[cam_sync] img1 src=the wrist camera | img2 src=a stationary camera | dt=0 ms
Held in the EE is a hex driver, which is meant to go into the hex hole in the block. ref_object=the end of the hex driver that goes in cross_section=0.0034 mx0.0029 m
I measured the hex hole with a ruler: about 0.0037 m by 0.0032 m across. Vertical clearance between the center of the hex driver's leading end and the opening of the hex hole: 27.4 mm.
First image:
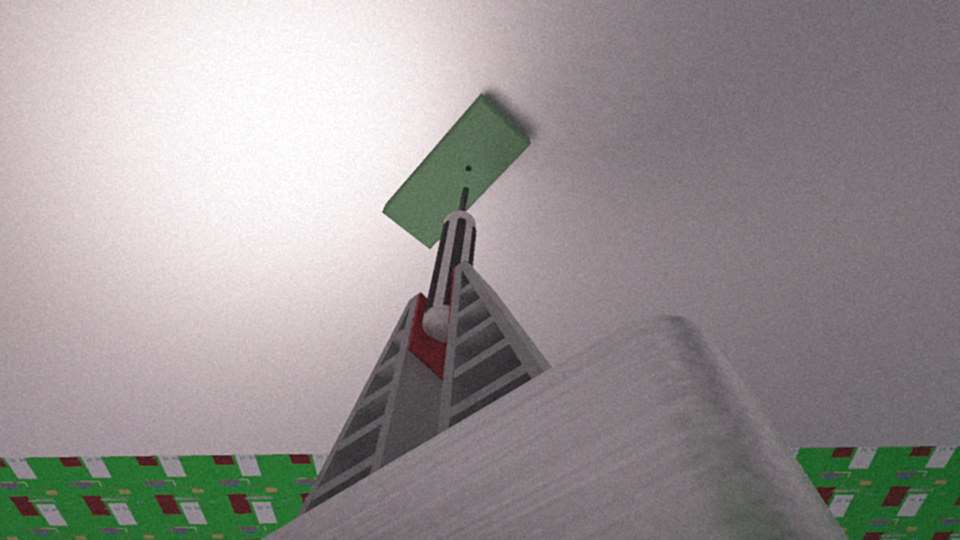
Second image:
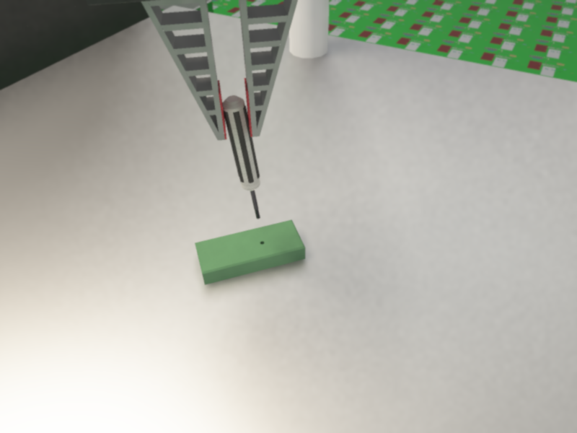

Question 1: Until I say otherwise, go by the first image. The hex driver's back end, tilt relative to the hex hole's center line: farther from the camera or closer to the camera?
Farther

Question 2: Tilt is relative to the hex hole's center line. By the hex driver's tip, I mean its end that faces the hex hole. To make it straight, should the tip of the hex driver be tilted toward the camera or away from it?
The tip should be tilted 5° away from the camera.

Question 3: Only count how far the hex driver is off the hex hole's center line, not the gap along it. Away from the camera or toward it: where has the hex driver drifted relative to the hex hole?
Away from it

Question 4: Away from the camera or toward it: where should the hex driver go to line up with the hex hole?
Toward it

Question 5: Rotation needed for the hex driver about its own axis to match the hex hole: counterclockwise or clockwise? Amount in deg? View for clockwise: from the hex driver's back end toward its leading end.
Unclear from this view: probably between 11° clockwise and 26° counterclockwise. I'd look again from closer, or from another side.

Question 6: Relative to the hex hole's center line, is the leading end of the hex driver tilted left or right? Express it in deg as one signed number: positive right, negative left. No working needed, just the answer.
+2

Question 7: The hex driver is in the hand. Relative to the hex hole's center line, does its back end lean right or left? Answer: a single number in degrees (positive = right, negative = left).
-2
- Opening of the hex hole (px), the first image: (468, 168)
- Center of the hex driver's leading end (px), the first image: (465, 189)
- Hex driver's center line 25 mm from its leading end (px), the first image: (461, 214)
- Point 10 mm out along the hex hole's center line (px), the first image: (468, 175)
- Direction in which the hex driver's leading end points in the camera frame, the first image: [0.05, -0.56, 0.83]
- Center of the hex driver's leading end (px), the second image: (258, 217)
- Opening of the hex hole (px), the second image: (262, 242)
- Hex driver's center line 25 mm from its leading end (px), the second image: (252, 193)
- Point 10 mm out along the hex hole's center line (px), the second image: (261, 233)
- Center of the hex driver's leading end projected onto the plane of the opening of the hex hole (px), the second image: (260, 243)
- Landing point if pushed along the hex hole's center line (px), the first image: (467, 170)

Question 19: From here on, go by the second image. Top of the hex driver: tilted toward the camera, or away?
Toward
